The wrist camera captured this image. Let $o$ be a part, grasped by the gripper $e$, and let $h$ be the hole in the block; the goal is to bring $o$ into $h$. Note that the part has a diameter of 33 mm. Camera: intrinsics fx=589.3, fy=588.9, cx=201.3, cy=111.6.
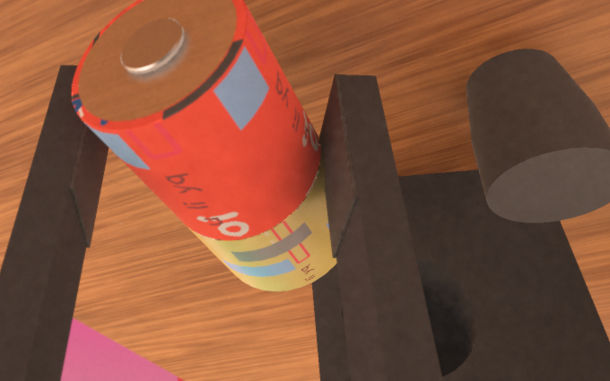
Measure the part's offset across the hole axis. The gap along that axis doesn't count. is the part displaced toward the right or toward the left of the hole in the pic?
toward the left
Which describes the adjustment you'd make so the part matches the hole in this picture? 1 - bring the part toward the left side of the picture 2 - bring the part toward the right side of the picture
2
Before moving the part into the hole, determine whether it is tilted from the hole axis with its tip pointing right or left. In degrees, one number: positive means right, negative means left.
14
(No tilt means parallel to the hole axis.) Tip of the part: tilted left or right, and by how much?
Right by 14°
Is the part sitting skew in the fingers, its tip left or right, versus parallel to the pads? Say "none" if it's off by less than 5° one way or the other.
right
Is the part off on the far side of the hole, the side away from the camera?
Yes
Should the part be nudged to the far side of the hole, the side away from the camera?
No
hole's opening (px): x=407, y=313
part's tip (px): x=285, y=223
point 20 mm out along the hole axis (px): x=410, y=280
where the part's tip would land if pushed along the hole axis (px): x=300, y=298
